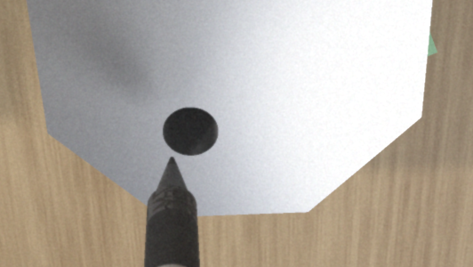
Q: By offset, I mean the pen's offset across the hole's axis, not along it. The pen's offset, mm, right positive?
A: -4 mm
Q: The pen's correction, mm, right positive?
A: 4 mm
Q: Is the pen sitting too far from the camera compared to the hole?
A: No
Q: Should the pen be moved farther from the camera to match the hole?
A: Yes
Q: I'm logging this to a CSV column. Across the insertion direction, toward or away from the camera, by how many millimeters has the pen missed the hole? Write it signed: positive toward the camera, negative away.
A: 1
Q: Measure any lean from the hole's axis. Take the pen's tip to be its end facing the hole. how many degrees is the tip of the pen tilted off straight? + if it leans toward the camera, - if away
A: -1.6°
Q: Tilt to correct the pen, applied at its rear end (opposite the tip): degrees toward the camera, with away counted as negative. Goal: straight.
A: -1.6°
